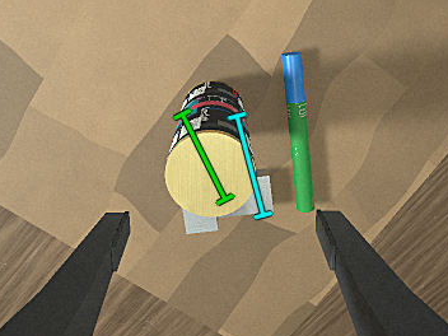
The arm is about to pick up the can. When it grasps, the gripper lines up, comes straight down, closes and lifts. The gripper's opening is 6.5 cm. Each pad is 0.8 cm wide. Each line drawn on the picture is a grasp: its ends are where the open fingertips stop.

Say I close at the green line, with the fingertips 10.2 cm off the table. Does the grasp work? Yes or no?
Yes
